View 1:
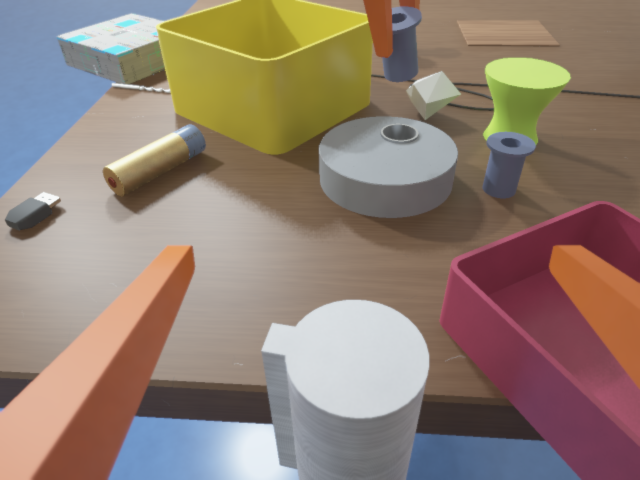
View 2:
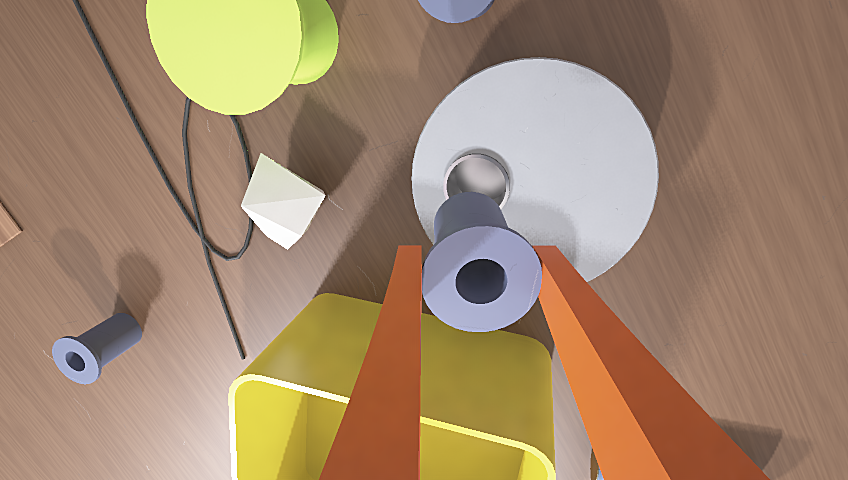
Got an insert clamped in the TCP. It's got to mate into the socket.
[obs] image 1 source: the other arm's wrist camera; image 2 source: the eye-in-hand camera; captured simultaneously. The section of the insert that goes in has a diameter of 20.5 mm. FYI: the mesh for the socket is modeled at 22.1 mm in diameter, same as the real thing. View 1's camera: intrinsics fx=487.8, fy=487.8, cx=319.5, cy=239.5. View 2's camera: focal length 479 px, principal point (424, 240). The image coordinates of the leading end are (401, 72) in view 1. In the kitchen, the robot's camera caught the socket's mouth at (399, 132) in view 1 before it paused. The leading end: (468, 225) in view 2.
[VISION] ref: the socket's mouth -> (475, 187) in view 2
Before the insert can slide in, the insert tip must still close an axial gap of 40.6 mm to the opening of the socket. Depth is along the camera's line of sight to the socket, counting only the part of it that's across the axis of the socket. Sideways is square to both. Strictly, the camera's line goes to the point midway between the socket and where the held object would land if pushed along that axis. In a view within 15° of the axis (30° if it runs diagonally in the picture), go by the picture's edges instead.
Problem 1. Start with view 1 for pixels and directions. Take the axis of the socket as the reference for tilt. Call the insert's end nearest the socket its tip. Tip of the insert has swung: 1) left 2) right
2
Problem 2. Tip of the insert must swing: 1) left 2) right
1
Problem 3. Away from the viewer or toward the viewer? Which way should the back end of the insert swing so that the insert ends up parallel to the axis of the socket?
Away
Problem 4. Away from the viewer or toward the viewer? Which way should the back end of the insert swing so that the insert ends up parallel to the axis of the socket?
Away
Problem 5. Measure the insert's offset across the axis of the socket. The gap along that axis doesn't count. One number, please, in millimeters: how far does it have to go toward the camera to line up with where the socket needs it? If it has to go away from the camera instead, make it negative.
-2.2 mm
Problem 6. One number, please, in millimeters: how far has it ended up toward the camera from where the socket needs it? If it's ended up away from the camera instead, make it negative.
+2.2 mm
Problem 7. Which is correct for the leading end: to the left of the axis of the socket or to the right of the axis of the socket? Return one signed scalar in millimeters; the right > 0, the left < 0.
-2.3
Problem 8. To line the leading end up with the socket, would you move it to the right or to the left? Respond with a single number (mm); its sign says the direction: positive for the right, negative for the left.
+2.3
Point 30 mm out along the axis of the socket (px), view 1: (403, 88)
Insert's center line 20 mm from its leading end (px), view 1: (398, 41)
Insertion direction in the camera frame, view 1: [0.02, 0.77, 0.64]
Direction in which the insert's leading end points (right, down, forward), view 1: [0.21, 0.65, 0.73]
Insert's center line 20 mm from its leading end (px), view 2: (475, 255)
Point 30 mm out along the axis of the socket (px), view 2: (464, 210)
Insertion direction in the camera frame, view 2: [0.22, -0.34, 0.92]
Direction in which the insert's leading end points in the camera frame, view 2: [0.00, -0.42, 0.91]
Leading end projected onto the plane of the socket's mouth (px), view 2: (483, 191)
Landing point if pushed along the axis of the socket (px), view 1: (395, 133)
